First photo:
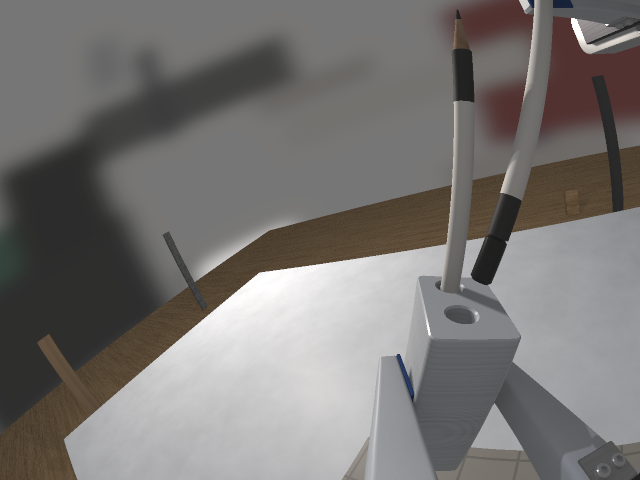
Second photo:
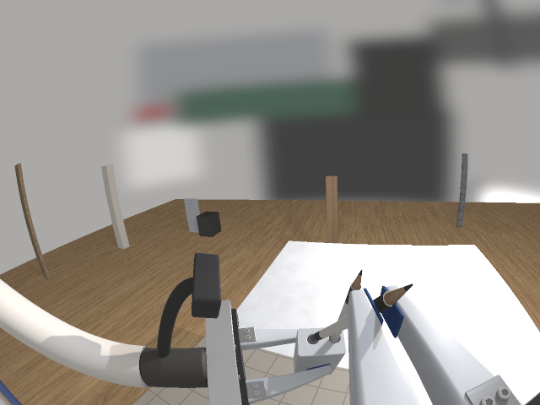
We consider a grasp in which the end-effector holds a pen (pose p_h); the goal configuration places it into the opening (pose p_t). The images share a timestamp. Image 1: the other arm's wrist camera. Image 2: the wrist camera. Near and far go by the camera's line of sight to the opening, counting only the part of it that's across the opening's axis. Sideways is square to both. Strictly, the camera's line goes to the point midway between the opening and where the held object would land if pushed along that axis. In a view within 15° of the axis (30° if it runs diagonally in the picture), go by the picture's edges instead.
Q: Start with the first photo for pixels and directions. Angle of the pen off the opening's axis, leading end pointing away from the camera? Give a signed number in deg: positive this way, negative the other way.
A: -14
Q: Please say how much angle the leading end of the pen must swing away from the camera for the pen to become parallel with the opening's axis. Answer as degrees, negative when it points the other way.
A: 14
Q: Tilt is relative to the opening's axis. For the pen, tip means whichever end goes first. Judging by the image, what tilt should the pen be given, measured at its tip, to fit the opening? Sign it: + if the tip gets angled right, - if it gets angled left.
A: 13°
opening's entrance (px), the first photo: x=461, y=314
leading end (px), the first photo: x=479, y=281
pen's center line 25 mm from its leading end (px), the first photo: x=508, y=206
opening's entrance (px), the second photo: x=312, y=339
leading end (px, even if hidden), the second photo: x=314, y=337
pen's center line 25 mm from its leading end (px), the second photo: x=322, y=334
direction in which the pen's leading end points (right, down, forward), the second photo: [-0.11, 0.61, 0.78]
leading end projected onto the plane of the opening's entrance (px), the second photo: x=312, y=342
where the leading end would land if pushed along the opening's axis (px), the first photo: x=472, y=314
